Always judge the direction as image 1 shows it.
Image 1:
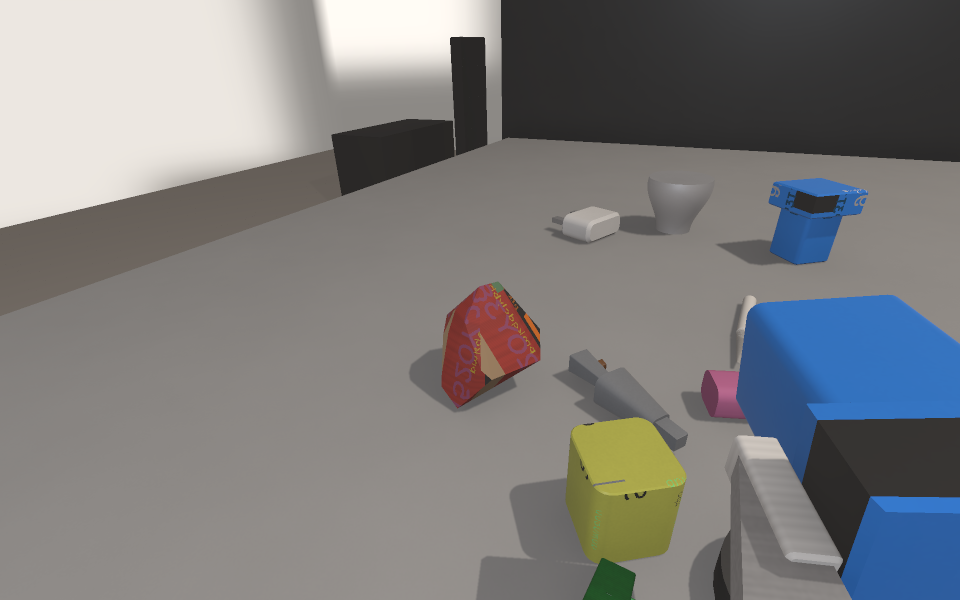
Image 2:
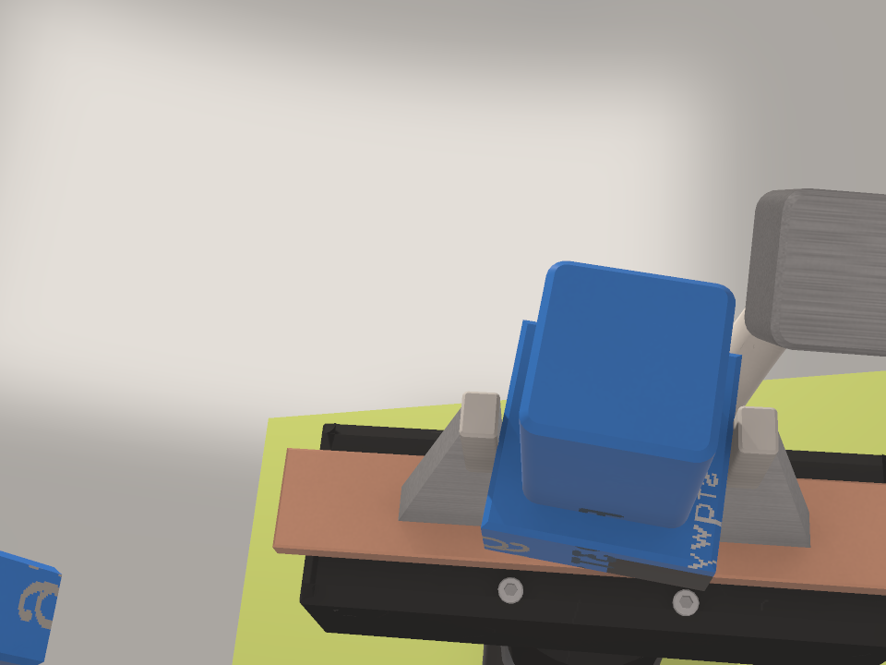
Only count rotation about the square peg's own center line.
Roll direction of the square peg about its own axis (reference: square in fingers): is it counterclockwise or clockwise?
counterclockwise
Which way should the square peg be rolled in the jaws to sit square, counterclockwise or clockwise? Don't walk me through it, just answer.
clockwise
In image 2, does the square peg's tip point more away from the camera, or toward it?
toward
